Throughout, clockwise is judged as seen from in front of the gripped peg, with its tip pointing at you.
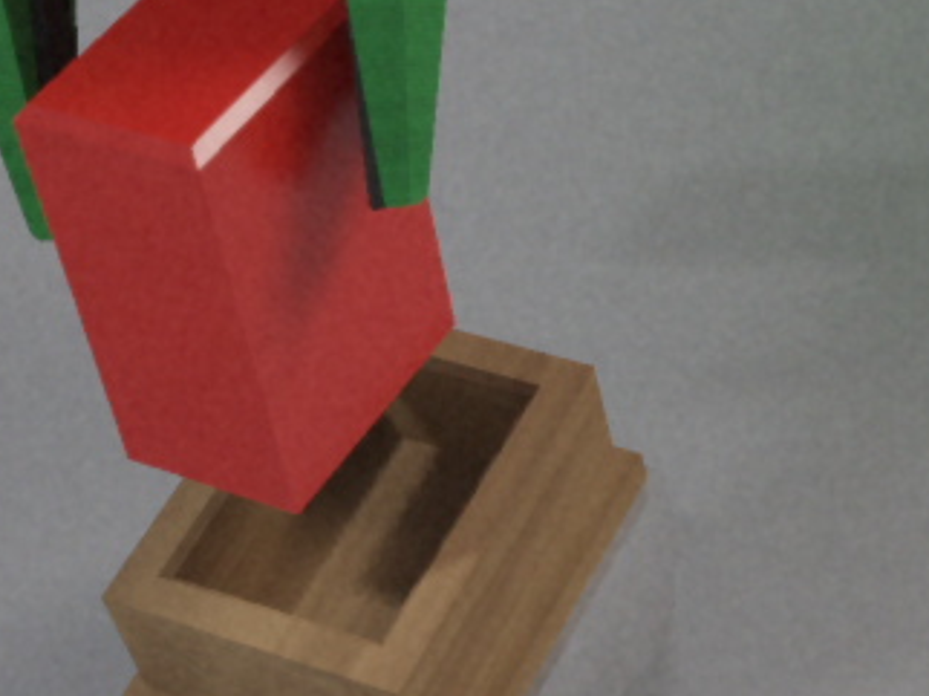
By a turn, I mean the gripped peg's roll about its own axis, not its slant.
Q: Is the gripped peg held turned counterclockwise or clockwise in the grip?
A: Counterclockwise
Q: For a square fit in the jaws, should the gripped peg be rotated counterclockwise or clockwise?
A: Clockwise
